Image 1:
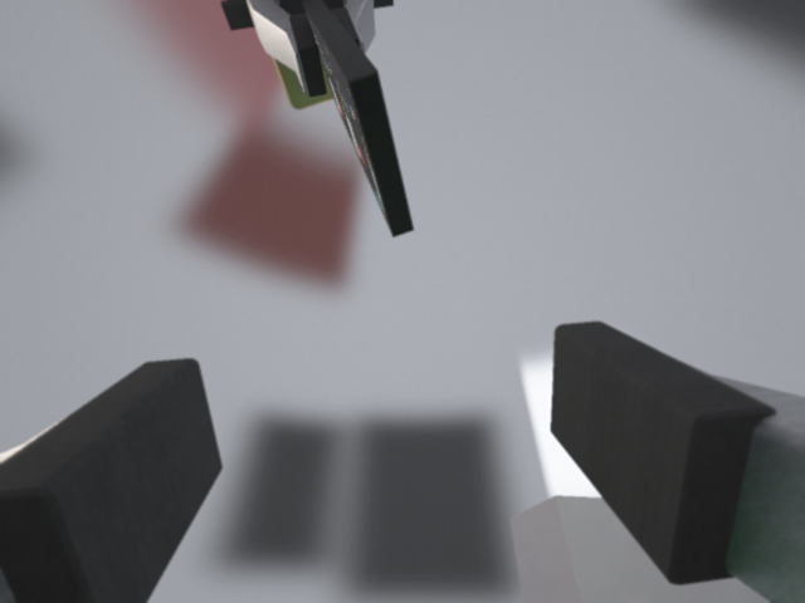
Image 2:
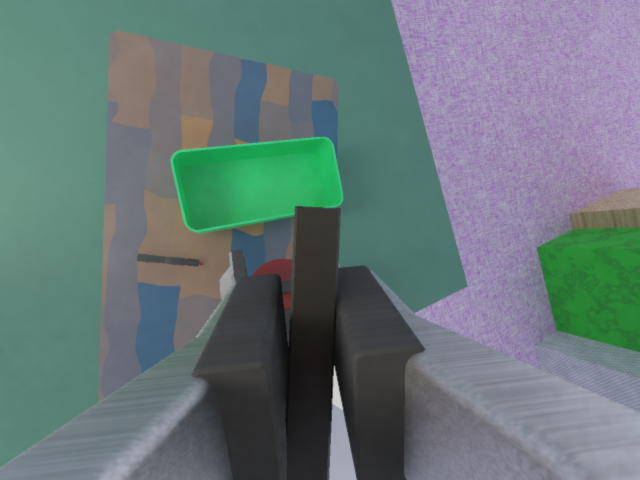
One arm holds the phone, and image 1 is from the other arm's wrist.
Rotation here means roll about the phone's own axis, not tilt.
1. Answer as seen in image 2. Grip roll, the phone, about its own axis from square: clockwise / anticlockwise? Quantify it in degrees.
7 deg clockwise

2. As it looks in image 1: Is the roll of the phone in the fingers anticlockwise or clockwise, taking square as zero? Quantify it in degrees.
7 deg anticlockwise

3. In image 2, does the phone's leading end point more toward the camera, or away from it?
away

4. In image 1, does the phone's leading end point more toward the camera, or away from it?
toward
